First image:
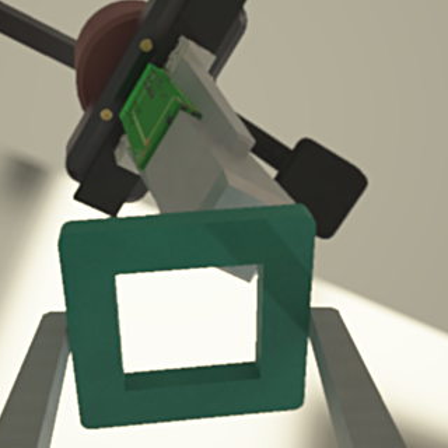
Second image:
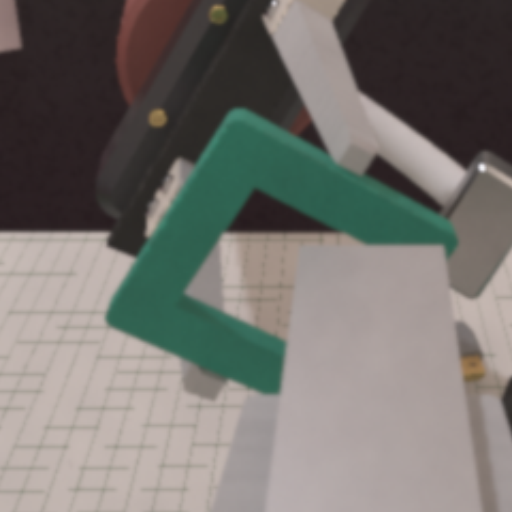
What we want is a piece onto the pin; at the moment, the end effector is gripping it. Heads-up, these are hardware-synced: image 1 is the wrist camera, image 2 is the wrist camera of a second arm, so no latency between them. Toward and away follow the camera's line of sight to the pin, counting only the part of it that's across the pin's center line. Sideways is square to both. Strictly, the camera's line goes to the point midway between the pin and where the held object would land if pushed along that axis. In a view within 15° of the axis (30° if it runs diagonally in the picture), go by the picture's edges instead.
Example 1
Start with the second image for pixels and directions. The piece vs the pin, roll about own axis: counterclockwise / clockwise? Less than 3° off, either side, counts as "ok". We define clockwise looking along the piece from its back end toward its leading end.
Counterclockwise
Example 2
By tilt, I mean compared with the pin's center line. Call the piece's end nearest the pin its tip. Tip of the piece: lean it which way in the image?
Left
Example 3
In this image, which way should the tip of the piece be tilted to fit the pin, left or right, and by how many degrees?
Left, 5.1 degrees
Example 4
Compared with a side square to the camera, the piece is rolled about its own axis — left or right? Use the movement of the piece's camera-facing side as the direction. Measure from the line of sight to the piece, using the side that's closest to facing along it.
Right
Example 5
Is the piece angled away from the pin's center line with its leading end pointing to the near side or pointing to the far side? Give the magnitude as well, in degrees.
Near side, 4.0°
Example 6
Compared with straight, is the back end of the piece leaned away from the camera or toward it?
Away from the camera
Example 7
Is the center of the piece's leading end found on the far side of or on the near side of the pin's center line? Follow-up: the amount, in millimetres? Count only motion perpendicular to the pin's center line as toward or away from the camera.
Far side, 8.4 mm
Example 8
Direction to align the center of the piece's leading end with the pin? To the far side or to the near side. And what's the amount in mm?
Near side, 8.4 mm
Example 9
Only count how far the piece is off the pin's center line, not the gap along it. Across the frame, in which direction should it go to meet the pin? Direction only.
right
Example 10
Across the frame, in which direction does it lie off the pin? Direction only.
left
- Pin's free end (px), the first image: [240, 233]
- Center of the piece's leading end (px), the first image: [188, 312]
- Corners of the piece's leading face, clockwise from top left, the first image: [58, 219], [308, 201], [297, 390], [82, 411]
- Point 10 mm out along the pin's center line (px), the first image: [255, 257]
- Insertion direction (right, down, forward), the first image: [-0.18, -0.29, 0.94]
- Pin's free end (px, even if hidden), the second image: [371, 294]
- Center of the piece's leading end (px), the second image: [282, 281]
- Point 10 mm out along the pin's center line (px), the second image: [371, 255]
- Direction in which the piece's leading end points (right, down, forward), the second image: [0.09, 0.36, -0.93]
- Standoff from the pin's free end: 12.2 mm
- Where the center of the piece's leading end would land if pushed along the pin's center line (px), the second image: [275, 330]
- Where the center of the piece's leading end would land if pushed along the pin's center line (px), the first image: [176, 277]
